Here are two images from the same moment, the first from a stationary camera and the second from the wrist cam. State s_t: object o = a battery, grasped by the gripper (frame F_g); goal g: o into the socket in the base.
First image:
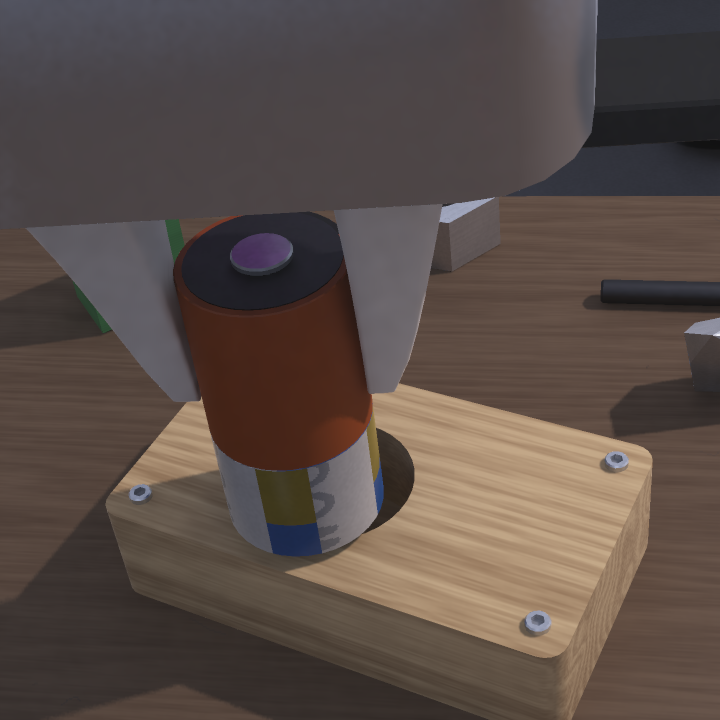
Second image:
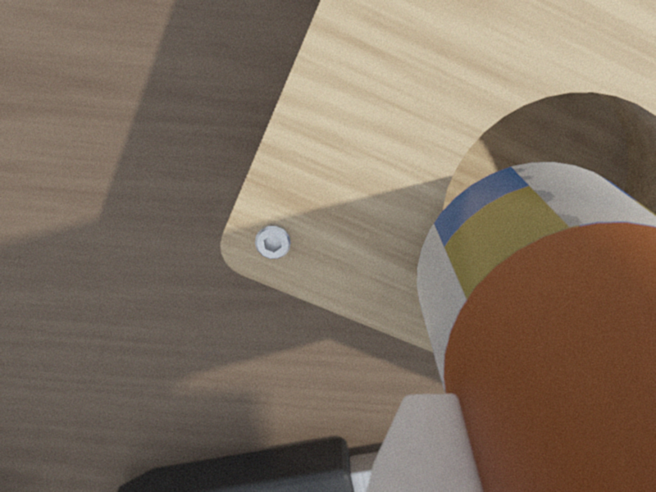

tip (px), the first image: (306, 498)
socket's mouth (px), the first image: (332, 478)
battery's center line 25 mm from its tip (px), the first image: (286, 387)
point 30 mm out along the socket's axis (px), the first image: (311, 344)
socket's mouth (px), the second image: (567, 218)
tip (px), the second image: (531, 273)
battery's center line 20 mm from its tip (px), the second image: (593, 364)
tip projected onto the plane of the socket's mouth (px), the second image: (527, 267)
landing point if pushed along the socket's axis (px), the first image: (307, 505)
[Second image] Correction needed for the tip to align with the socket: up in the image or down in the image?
up
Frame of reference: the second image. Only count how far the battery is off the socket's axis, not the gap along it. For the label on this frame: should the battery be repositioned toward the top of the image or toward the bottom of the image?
Top
